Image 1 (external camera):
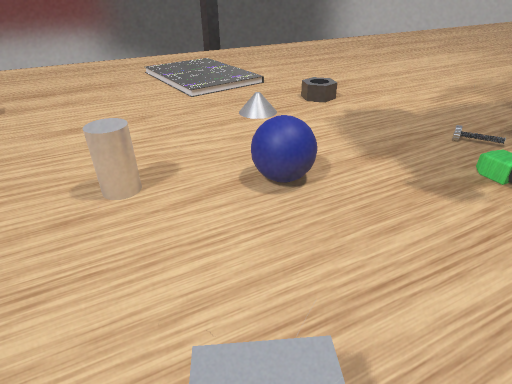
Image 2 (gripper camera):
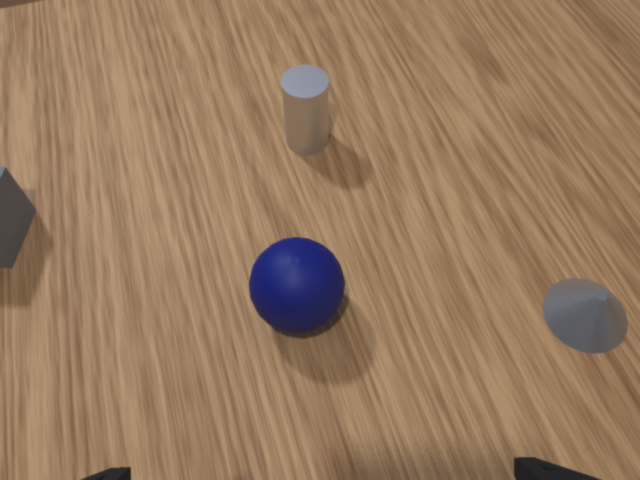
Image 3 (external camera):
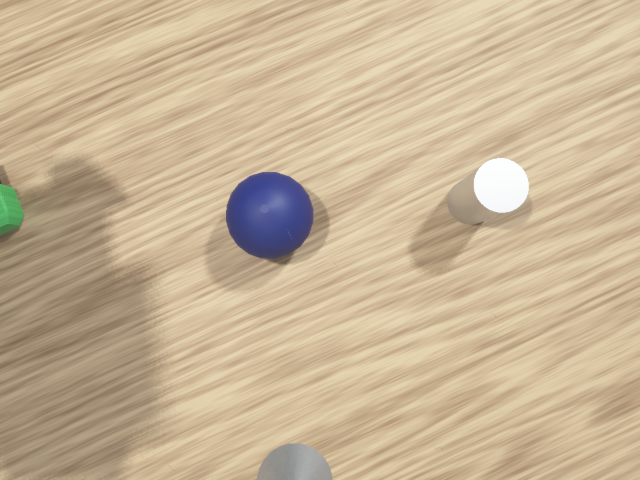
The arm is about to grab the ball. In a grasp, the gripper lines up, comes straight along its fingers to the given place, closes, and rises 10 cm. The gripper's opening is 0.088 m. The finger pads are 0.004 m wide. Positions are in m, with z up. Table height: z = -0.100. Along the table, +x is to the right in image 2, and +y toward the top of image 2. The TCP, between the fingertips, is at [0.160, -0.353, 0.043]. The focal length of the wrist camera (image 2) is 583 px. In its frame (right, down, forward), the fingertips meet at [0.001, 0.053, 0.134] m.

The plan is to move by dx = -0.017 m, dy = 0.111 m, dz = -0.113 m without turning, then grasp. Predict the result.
It's held firmly, and lifts cleanly.

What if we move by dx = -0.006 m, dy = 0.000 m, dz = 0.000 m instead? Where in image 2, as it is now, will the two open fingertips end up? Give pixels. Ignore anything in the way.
[105, 476] and [488, 466]

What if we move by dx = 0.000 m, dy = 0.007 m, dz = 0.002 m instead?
[134, 441] and [510, 431]
